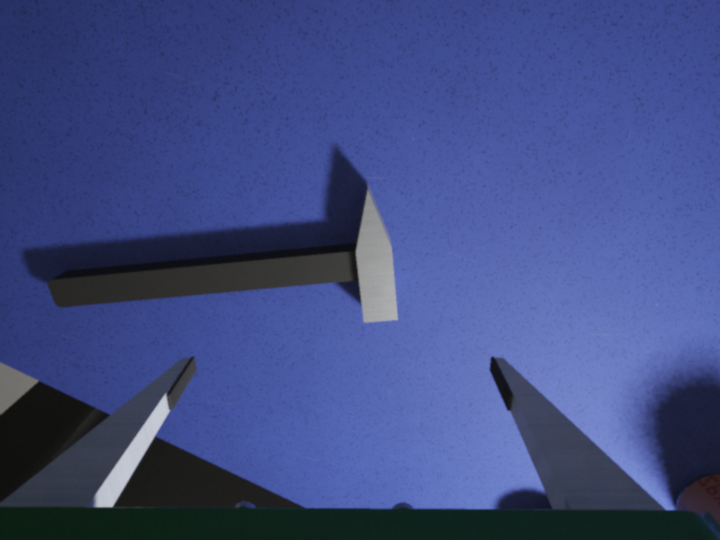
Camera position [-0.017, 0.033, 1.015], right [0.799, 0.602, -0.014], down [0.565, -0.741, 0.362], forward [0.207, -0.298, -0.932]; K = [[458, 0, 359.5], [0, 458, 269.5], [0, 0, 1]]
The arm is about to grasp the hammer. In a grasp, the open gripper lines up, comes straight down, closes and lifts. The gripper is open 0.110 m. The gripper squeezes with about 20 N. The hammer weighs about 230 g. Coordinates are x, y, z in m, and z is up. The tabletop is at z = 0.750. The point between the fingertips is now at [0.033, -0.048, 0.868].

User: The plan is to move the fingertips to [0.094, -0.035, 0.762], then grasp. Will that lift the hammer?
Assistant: No

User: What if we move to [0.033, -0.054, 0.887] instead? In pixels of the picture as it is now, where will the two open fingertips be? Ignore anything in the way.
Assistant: [168, 405] and [491, 406]

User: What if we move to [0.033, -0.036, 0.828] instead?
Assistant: [240, 294] and [485, 294]

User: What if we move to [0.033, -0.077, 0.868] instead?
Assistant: [159, 413] and [438, 413]

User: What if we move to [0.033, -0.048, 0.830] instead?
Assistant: [225, 316] and [468, 315]
